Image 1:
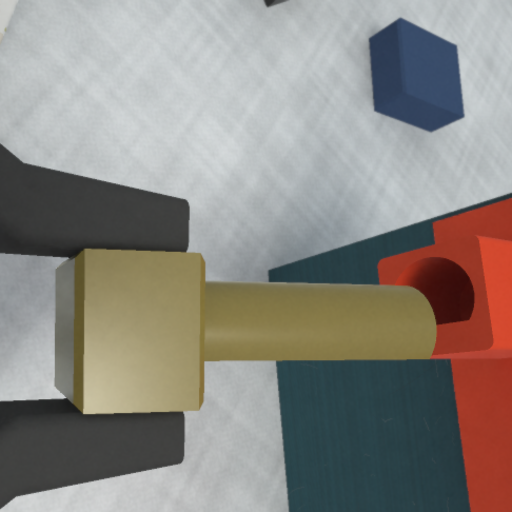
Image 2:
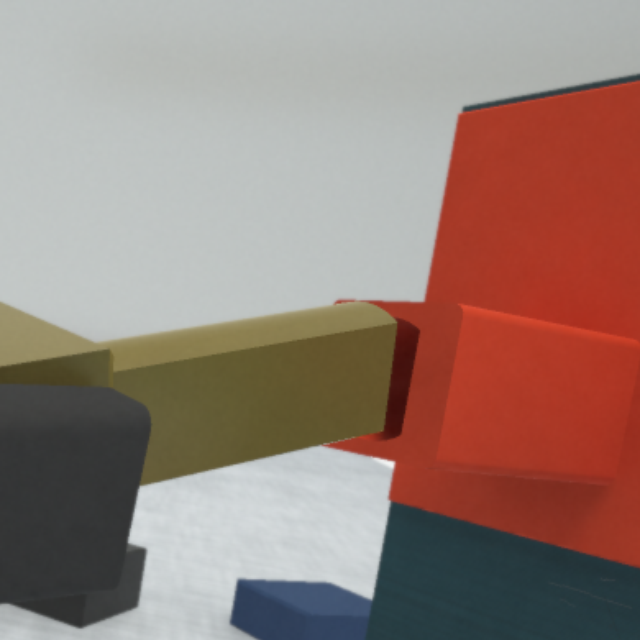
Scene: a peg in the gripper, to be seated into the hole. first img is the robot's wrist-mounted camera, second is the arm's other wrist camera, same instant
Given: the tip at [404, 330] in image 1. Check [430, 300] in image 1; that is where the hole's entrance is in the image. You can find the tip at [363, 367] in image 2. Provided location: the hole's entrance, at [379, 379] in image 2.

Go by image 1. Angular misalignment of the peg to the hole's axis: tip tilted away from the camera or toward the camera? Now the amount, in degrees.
15 degrees toward
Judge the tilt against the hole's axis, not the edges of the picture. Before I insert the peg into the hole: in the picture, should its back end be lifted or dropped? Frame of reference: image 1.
Lifted
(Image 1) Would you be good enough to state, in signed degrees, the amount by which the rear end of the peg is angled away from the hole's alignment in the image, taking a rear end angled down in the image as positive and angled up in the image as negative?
+2°
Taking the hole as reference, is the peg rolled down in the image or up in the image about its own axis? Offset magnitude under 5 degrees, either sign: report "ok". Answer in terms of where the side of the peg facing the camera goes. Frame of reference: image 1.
Down
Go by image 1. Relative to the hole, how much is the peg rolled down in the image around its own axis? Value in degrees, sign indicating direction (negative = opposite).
9
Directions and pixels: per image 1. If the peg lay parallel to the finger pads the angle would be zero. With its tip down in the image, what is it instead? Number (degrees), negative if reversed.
-1
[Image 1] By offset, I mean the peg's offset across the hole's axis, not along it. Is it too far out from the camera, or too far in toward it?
Too far in toward the camera, 2 mm.
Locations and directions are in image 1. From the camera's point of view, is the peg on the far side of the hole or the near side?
The near side
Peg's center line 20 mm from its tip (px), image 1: [279, 330]
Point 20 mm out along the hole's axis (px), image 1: [339, 294]
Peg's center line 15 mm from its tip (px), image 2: [240, 390]
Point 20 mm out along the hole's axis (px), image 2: [234, 357]
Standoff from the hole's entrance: 8 mm
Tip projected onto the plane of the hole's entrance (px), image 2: [421, 375]
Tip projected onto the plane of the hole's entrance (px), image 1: [439, 331]
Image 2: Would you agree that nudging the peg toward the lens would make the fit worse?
Yes
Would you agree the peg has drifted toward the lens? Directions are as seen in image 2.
Yes
